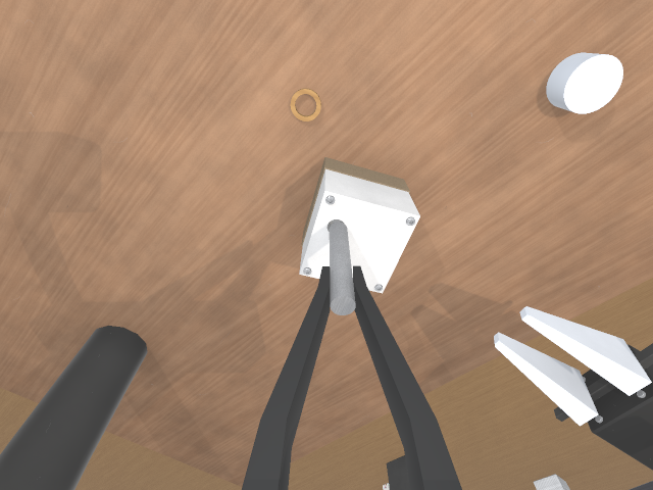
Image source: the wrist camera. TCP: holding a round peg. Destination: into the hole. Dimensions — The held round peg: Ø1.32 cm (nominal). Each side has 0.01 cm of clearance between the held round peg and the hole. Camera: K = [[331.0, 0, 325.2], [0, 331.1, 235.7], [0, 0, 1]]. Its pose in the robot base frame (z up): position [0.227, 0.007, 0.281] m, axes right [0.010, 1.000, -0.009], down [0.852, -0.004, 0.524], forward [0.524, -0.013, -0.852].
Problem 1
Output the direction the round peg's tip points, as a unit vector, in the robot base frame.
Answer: [0.02, -0.01, -1.00]
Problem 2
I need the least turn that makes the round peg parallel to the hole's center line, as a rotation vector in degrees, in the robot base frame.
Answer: [0, 1, 0]
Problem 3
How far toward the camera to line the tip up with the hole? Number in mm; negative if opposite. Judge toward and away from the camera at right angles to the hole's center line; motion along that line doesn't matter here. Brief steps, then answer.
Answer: Tip at (338, 229), hole at (336, 227)
Gap along the axis ≈ 5.8 mm
Pushed straight in, it lands at (338, 225)
Its miss has a component of 1.4 px toward the camera
Scale that way ≈ 1.18 px/mm
Offset = 1.4 / 1.18 = 1.2 mm
Answer: -1.2
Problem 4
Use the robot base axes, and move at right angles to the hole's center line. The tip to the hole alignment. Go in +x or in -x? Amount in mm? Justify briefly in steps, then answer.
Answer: Move right ≈ -1.4 mm, along [-0.04, 1.00, 0.00]
Move away from the camera ≈ 1.2 mm, along [1.00, 0.04, 0.00]
x: -1.4 × -0.04 + 1.2 × 1.0 = 1.3 mm
Answer: +x, 1.3 mm
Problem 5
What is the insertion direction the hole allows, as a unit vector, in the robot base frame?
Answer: [0.00, 0.00, -1.00]
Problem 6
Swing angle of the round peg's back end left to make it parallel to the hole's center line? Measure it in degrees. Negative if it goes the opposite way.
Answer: 0
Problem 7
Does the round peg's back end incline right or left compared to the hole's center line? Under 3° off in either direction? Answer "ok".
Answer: ok
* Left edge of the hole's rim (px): (327, 227)
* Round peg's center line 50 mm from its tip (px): (340, 271)
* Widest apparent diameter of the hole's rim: 18 px
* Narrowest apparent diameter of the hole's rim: 16 px
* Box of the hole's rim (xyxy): [327, 219, 345, 235]
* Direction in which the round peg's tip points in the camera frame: [0.00, -0.51, 0.86]
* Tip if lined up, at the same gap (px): (336, 231)
